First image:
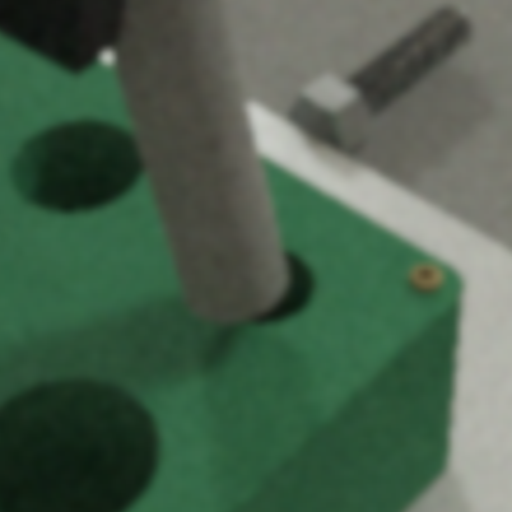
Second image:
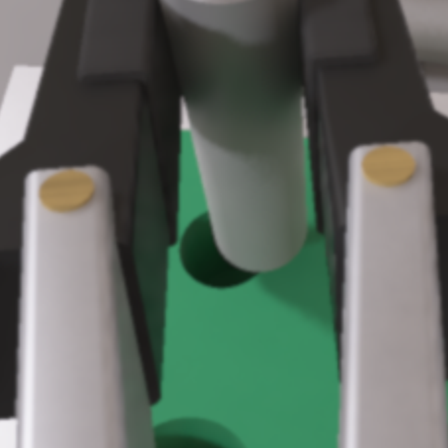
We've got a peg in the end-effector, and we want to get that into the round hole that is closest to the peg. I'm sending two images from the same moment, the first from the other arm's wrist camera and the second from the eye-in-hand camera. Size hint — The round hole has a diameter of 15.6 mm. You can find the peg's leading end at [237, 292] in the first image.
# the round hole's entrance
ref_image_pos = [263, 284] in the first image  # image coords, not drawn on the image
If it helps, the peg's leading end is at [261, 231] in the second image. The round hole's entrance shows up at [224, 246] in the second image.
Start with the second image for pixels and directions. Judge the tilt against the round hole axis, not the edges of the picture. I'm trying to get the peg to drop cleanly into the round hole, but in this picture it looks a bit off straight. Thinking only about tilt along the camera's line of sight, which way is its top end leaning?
Toward the camera
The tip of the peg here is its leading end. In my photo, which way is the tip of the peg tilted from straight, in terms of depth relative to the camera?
Away from the camera
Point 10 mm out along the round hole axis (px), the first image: [260, 238]
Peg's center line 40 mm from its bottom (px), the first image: [178, 69]
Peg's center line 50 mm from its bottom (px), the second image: [243, 91]
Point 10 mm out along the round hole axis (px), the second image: [219, 217]
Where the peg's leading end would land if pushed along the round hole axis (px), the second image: [263, 244]
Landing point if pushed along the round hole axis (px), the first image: [239, 313]
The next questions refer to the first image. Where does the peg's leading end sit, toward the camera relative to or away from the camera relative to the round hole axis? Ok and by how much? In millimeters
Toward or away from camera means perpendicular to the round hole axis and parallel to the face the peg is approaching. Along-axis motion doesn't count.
Toward, 5 mm
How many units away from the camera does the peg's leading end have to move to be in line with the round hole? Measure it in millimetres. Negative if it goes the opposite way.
+5
